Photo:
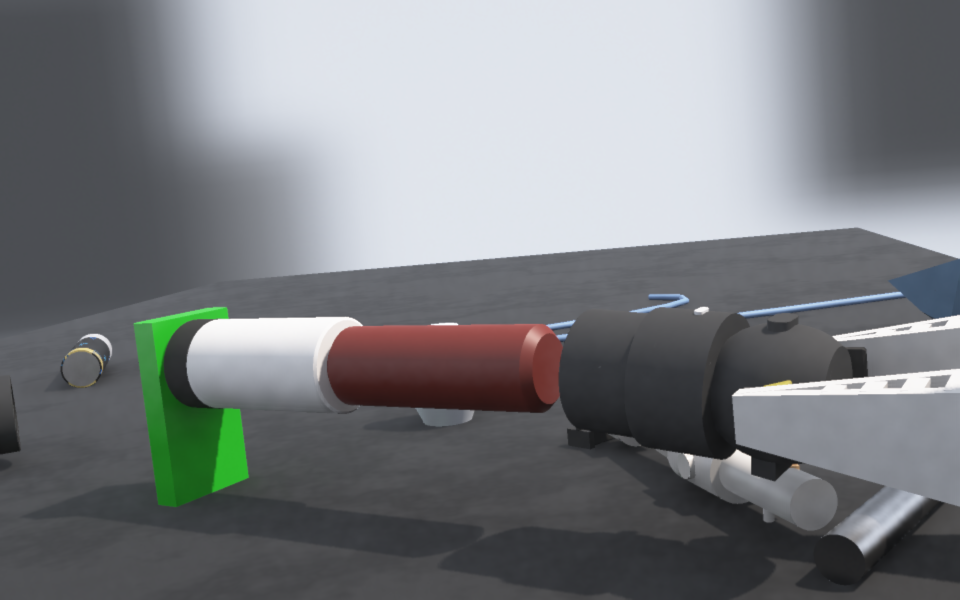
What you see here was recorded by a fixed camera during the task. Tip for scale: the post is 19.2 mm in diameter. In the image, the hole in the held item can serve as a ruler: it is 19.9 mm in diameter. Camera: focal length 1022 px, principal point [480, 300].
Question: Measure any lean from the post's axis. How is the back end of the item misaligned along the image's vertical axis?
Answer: Tilted down
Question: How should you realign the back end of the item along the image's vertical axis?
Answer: Tilt it up
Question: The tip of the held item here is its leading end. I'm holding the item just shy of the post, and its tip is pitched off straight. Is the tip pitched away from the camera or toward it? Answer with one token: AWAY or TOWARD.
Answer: AWAY
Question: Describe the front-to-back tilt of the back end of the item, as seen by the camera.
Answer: Leaning toward the camera
